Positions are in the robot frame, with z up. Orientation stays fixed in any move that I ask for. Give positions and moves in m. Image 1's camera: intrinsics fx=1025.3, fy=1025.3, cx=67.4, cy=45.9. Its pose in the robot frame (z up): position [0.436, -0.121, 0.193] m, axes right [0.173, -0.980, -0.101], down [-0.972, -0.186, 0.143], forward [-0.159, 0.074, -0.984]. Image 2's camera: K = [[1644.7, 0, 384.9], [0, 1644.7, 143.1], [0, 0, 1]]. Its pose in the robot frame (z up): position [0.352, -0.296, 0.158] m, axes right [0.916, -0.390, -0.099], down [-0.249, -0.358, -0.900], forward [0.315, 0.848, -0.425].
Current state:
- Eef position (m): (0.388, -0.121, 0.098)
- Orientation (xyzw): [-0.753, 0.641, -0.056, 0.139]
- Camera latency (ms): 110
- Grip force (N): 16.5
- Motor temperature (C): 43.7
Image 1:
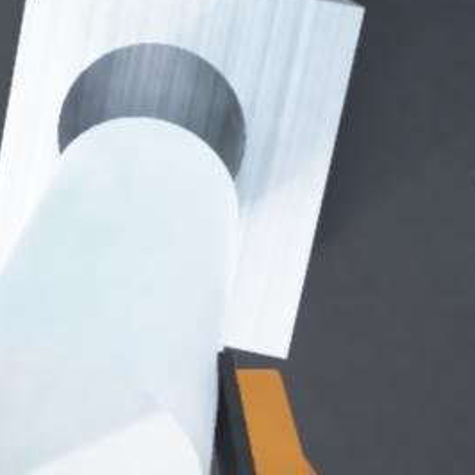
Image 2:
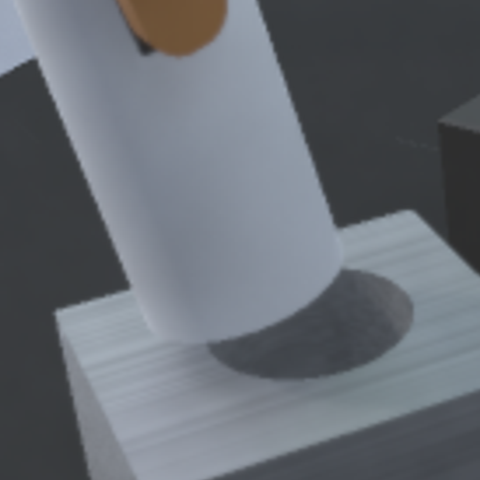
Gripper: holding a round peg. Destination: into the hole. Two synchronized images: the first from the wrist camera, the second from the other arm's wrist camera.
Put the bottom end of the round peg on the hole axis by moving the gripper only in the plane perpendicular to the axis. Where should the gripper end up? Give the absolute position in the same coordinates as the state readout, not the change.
(0.396, -0.121, 0.098)
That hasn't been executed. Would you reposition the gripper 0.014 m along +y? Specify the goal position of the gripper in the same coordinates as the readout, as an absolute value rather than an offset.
(0.388, -0.107, 0.098)
